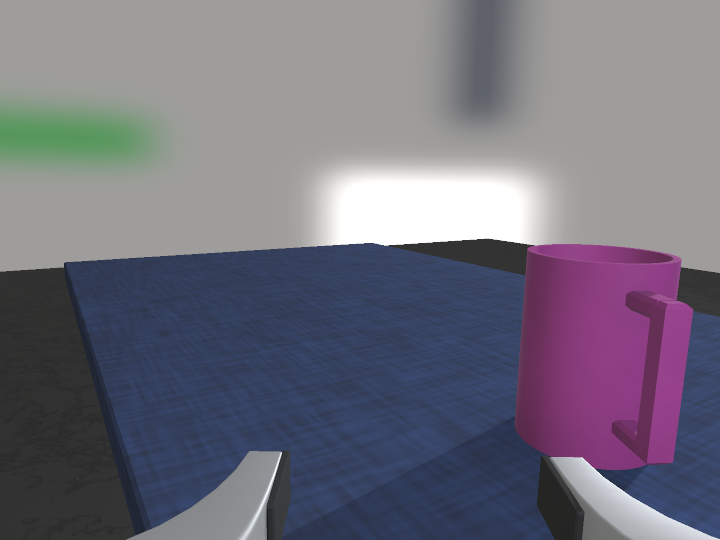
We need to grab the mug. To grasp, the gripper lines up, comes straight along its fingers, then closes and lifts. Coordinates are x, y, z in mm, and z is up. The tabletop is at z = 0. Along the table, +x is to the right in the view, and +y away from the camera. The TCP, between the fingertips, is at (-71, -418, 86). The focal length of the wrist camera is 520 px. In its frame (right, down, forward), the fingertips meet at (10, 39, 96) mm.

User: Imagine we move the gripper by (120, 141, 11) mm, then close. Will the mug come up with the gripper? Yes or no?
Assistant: No

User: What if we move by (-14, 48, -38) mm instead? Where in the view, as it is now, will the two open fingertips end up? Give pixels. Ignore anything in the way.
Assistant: (264, 498) and (422, 501)

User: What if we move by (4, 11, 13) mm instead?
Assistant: (316, 386) and (542, 391)

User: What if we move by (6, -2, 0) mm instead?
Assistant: (322, 480) and (575, 485)
